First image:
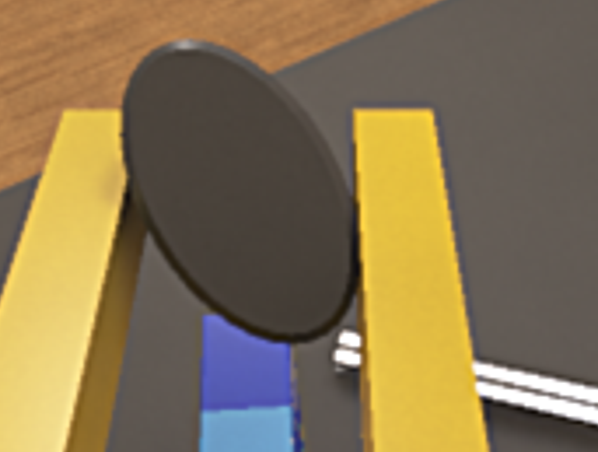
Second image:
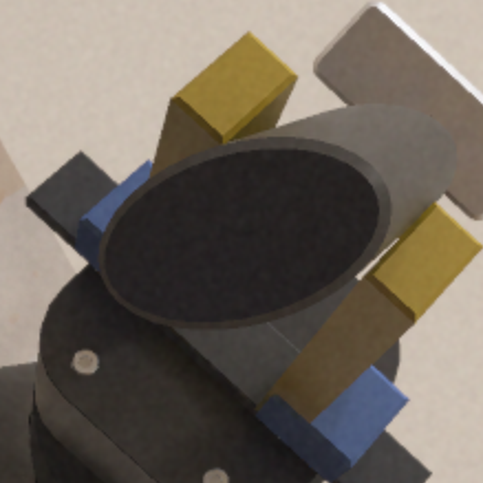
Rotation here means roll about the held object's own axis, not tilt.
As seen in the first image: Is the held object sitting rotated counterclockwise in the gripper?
Yes
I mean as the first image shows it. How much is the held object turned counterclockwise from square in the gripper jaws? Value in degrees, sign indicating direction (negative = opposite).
31
